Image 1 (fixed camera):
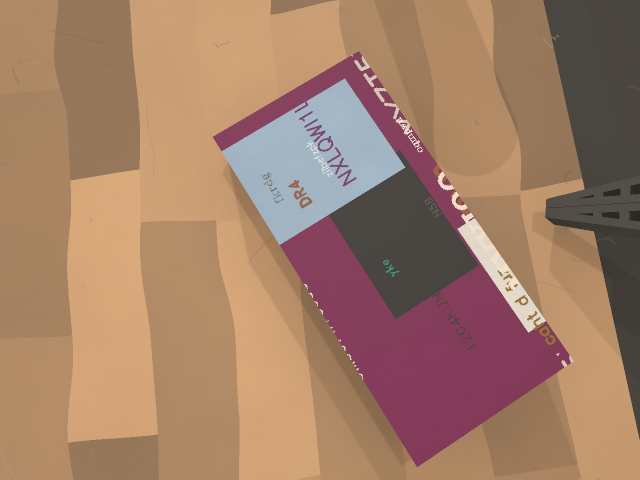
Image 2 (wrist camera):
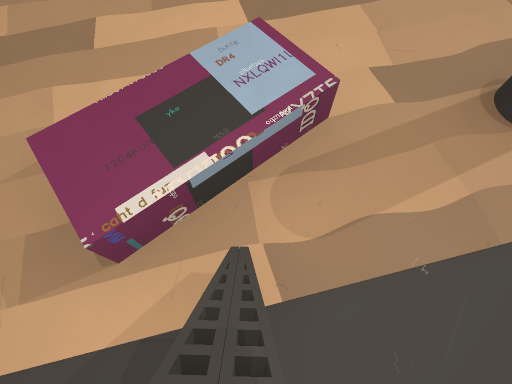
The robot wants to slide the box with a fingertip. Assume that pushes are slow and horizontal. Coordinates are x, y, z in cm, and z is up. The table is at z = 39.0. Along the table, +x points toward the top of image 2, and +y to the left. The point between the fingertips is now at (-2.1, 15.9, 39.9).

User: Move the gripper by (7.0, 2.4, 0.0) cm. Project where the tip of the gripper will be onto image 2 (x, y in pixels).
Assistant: (201, 137)

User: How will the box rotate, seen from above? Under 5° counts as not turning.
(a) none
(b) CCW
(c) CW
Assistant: a
